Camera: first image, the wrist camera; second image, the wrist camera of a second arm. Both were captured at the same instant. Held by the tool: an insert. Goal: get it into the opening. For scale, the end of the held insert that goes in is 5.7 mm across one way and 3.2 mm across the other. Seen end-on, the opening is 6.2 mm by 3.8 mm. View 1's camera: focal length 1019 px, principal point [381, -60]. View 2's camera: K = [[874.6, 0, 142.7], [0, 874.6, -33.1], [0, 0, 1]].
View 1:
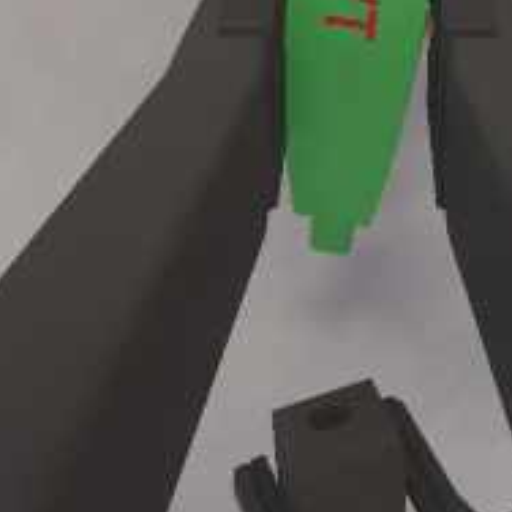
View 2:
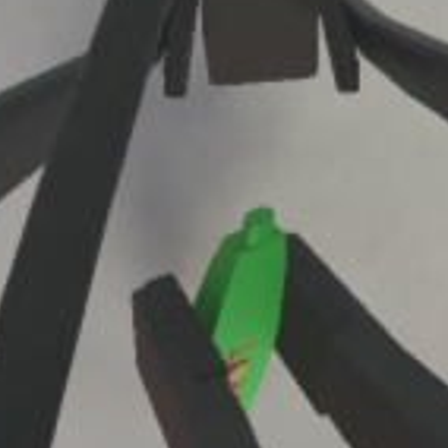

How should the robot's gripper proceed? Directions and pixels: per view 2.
Swing the insert's rear end 10.8° right and 2.0° toward the camera, pivoting on its leading end. Turn it 29.5° counterclockwise, as seen from its rear end. Move the insert 0.9 mm right and 1.4 mm away from the camera. Then push it straight in.
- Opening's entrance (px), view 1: [329, 416]
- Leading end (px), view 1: [330, 246]
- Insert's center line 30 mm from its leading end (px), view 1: [356, 29]
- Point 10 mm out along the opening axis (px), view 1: [326, 362]
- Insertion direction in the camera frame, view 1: [0.03, 0.93, 0.38]
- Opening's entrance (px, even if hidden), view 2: [262, 61]
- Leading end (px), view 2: [259, 215]
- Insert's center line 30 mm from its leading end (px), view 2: [231, 327]
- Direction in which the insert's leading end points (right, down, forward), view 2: [0.10, -0.84, -0.53]
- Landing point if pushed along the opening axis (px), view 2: [256, 67]
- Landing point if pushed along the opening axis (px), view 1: [339, 420]
